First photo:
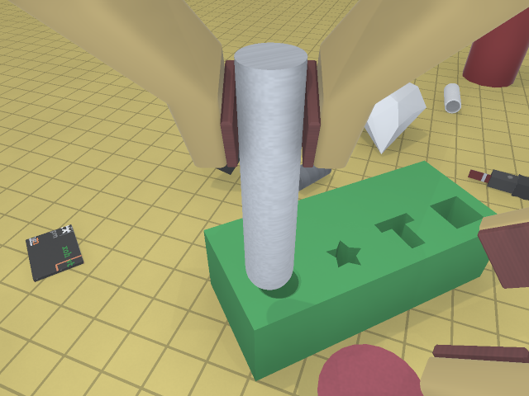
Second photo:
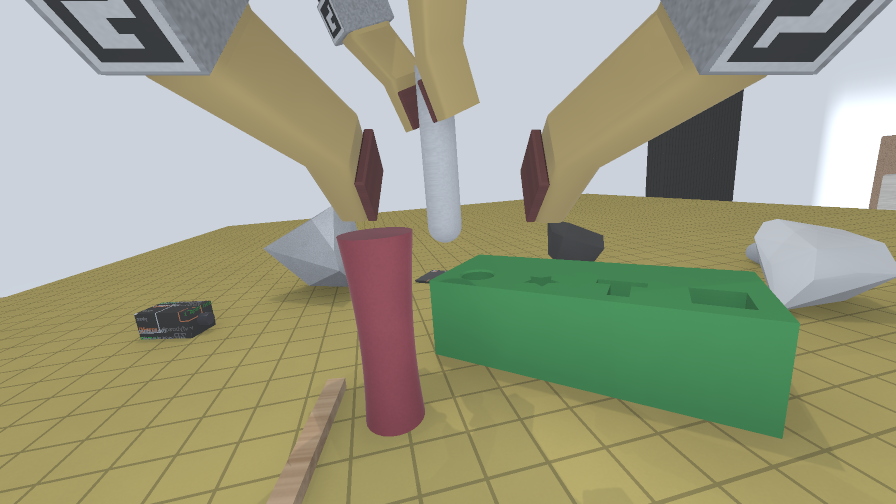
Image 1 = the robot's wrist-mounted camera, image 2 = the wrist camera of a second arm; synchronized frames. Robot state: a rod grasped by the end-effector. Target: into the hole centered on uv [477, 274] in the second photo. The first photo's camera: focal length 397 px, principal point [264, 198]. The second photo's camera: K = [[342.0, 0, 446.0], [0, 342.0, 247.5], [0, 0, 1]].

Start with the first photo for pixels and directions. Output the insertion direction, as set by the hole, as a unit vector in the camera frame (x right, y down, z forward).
[0.00, 0.76, 0.65]
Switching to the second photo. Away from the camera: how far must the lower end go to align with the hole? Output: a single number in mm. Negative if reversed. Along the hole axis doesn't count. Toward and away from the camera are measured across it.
5
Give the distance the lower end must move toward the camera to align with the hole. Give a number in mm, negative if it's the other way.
-5
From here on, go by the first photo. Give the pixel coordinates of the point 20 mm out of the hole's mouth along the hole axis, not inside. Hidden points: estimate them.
[280, 244]
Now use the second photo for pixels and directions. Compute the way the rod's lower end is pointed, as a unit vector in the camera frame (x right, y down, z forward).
[0.07, 0.98, 0.20]
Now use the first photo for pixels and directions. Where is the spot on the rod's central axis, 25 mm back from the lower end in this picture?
[269, 225]
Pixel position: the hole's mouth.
[278, 279]
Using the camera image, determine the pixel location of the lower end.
[269, 280]
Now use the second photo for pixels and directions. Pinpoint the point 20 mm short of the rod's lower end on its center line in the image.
[442, 198]
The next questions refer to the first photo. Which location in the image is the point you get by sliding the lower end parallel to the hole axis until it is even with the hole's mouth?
[268, 311]
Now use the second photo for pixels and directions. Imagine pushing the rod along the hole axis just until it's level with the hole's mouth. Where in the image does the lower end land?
[448, 279]
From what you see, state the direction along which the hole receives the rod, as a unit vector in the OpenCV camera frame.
[0.07, 0.98, 0.21]
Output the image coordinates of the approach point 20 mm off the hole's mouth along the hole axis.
[475, 233]
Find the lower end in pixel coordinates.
[446, 242]
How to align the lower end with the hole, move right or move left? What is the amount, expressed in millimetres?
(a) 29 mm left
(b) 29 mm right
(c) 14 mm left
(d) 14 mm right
d
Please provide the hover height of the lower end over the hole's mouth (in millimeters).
18 mm
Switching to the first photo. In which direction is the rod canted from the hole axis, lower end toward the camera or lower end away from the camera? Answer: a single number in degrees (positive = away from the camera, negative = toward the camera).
0
